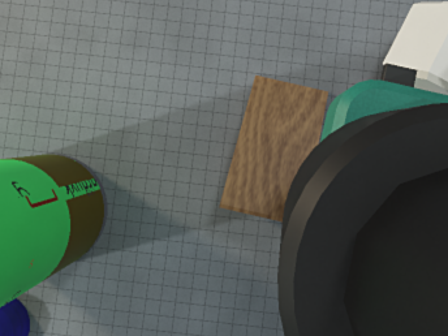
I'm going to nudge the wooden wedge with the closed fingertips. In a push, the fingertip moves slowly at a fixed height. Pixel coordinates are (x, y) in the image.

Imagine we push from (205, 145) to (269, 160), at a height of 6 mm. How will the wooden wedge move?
It slides along with almost no turn.
